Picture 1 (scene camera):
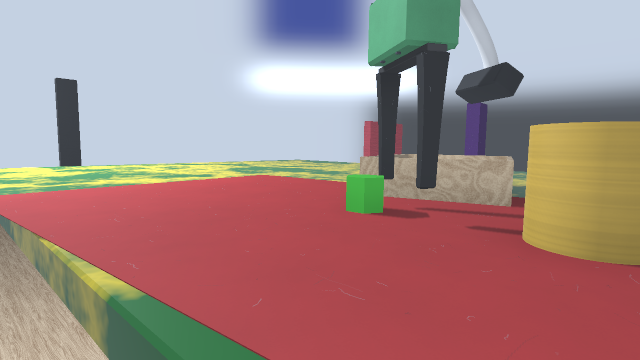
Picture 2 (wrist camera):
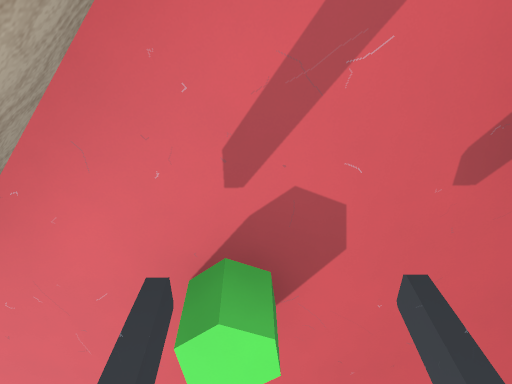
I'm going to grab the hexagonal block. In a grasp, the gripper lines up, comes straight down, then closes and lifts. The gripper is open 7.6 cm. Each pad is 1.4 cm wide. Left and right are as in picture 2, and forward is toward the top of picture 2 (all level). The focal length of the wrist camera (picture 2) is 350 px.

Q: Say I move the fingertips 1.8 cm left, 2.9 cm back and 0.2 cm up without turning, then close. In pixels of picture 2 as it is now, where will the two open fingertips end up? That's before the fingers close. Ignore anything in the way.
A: [132, 352] and [338, 350]

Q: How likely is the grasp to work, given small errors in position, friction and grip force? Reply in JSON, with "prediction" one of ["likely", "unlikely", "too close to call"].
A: {"prediction": "likely"}

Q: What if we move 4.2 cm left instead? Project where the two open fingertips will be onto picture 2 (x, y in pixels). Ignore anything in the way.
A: [43, 291] and [272, 288]
